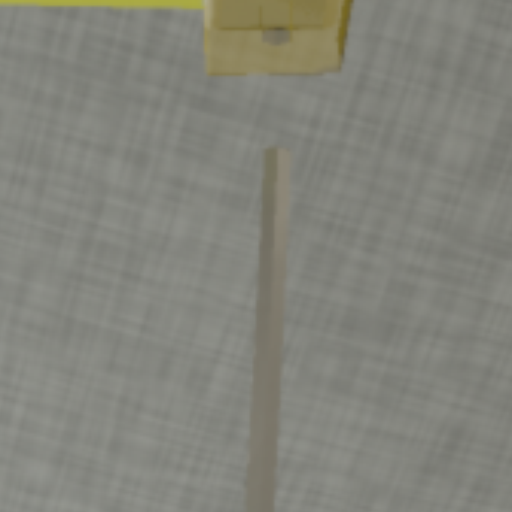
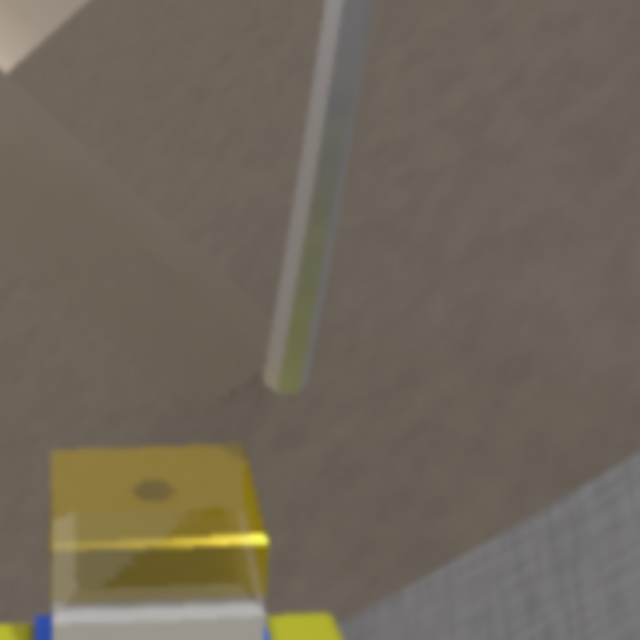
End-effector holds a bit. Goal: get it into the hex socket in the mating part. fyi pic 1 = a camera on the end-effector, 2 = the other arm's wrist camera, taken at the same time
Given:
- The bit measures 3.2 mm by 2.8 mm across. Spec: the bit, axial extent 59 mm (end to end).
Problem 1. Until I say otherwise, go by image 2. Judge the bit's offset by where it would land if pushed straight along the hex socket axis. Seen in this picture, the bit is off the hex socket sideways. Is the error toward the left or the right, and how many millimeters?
Toward the right, 9.2 mm
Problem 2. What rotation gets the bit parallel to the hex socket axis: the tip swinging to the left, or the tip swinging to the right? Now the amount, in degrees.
right, 7°
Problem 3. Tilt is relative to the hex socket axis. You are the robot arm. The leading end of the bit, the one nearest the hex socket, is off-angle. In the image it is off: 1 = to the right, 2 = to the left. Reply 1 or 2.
2
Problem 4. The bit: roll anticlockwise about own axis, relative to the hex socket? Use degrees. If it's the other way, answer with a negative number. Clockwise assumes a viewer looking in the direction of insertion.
0
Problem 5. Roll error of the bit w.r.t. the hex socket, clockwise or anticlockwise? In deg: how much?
0°
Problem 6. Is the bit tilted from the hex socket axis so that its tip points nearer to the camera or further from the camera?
further
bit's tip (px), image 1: [277, 151]
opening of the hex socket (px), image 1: [277, 36]
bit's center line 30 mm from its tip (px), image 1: [263, 435]
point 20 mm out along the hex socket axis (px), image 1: [289, 212]
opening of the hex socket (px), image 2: [153, 490]
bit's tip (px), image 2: [284, 385]
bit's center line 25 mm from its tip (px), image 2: [342, 49]
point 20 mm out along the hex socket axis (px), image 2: [152, 232]
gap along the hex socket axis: 8.1 mm
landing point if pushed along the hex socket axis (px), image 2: [280, 484]
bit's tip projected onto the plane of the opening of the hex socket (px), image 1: [273, 85]
